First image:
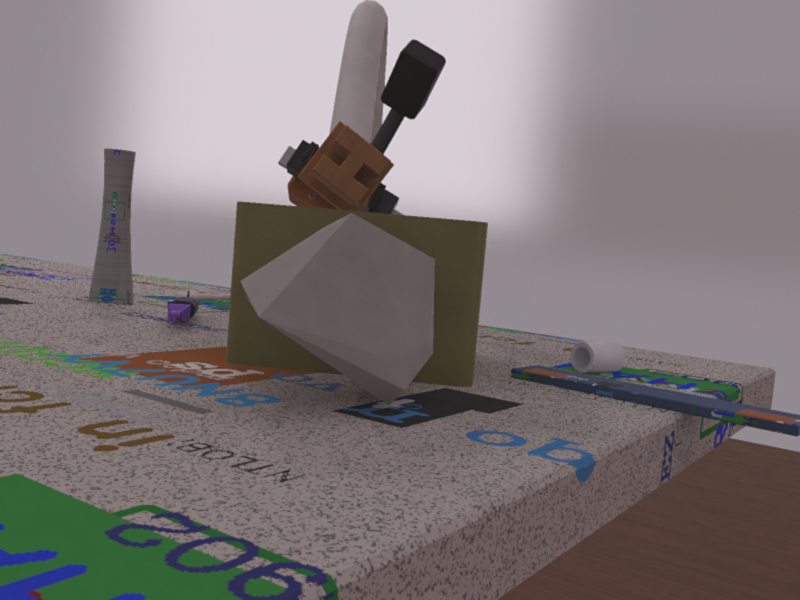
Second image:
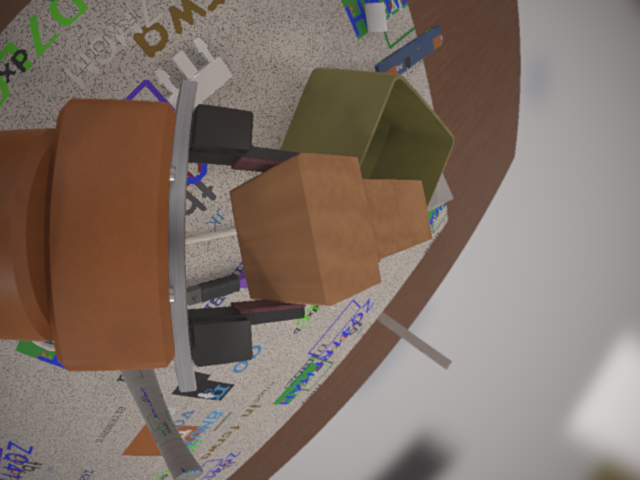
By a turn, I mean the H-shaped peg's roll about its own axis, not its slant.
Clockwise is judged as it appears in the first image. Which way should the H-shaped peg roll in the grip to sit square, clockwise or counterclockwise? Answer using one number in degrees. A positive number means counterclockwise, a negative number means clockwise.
7
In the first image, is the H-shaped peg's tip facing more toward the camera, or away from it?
Toward
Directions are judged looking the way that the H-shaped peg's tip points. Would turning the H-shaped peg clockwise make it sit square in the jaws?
Yes
